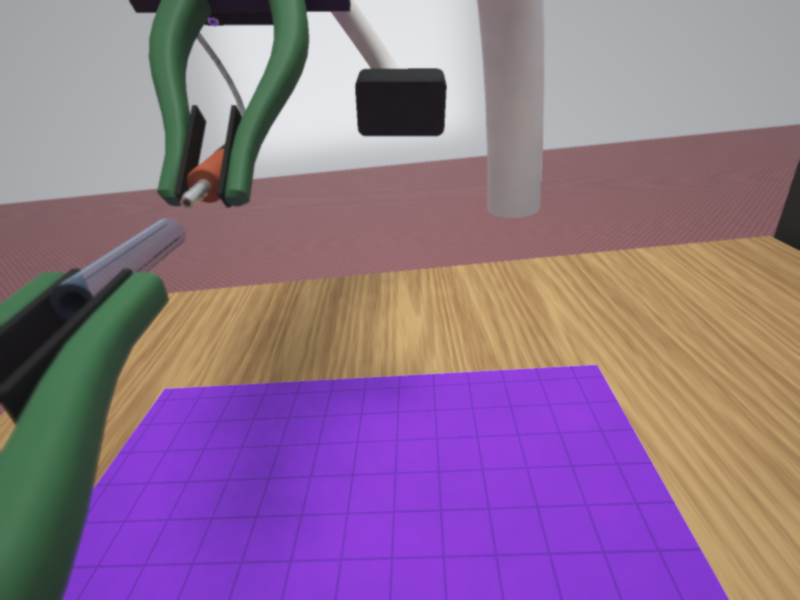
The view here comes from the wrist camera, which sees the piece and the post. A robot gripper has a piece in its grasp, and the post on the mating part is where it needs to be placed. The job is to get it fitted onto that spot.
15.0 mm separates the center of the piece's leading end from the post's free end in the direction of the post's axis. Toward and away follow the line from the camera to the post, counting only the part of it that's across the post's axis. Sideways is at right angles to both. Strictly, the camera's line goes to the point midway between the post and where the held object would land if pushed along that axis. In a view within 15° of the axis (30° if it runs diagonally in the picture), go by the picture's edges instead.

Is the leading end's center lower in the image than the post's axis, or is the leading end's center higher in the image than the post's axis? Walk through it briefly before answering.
Leading end at [170, 232], post at [186, 203]
Gap along the axis ≈ 15.0 mm
Pushed straight on, it lands at [190, 213]
Its miss has a component of 9.9 px down in the image
Scale that way ≈ 3.33 px/mm
Offset = 9.9 / 3.33 = 3.0 mm
Answer: Lower
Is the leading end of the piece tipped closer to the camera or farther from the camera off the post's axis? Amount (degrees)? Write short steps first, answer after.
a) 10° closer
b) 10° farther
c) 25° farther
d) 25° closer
Leading end at [170, 232]
50 mm back along its center line: [78, 300]
If it were straight, that would be at [70, 332]
The difference has a component of 28.4 px closer to the camera
At about 3.43 px/mm, that's 28.4 / 3.43 = 8.3 mm
Its back end leans asin(8.3 / 50) = 10° that way, so its leading end points farther from the camera
Answer: b
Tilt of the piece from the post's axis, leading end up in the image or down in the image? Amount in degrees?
Down, 4°
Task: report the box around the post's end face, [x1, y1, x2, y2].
[180, 197, 193, 208]
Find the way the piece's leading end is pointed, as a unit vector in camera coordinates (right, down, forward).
[-0.07, -0.41, 0.91]
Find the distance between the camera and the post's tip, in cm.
17.0 cm
